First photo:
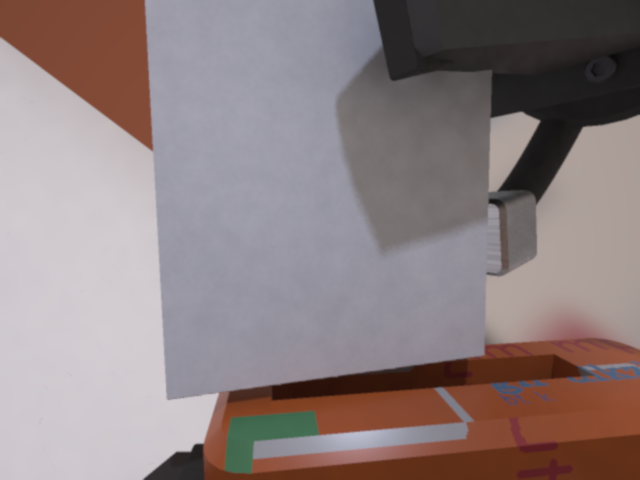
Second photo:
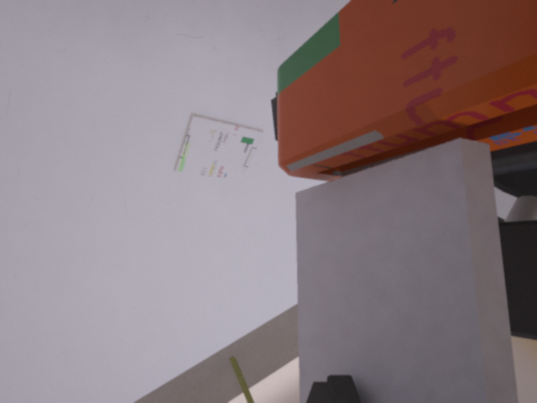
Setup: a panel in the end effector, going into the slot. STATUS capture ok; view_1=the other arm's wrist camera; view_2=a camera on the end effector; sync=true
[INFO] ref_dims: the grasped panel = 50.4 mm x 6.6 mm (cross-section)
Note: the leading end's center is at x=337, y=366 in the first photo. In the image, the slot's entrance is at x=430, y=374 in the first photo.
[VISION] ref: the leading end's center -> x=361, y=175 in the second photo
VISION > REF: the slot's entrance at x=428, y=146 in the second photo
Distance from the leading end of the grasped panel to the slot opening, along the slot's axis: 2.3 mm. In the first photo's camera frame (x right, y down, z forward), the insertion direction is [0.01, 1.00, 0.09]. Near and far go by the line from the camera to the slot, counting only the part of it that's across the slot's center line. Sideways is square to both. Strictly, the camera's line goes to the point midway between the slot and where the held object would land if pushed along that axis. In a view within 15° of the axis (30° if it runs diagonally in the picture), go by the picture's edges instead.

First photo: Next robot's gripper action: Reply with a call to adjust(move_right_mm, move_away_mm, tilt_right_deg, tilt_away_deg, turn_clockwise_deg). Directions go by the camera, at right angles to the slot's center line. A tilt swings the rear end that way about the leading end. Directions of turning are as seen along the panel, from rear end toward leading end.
adjust(15.0, 4.4, 0, 0, 8)
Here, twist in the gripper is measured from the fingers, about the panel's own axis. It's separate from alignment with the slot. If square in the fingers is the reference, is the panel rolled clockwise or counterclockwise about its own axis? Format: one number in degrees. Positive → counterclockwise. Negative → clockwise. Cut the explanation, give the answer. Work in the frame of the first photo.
-23.1
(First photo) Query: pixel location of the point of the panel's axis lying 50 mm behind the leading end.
x=334, y=43
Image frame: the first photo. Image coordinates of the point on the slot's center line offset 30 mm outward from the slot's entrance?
x=432, y=193
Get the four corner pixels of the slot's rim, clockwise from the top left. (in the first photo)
x=271, y=373, x=554, y=354, x=595, y=375, x=270, y=400
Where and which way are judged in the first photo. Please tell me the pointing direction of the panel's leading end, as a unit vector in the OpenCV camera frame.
[0.01, 1.00, 0.09]
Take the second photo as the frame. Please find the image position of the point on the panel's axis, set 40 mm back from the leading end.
x=371, y=364
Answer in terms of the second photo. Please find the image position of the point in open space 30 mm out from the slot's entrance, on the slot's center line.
x=442, y=317
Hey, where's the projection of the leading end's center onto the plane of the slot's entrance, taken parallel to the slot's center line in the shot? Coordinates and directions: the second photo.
x=360, y=165
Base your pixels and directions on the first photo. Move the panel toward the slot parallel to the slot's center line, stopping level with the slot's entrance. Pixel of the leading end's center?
x=337, y=380
